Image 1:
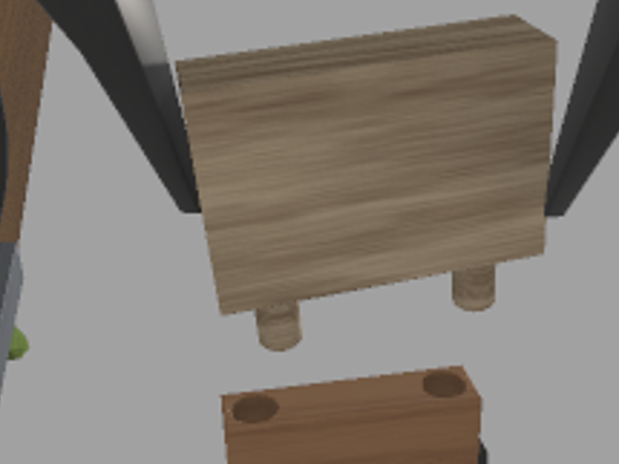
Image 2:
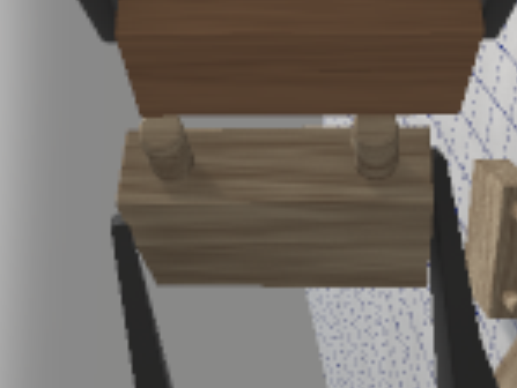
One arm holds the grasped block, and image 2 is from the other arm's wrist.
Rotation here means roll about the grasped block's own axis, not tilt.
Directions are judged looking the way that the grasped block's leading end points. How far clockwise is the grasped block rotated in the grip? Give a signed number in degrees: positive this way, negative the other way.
-15.2

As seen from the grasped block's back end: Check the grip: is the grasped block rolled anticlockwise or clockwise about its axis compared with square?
anticlockwise

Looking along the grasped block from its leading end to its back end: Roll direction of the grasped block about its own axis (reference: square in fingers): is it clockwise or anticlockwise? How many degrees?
clockwise, 15.2°

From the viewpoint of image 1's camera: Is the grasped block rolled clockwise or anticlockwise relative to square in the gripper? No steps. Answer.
anticlockwise
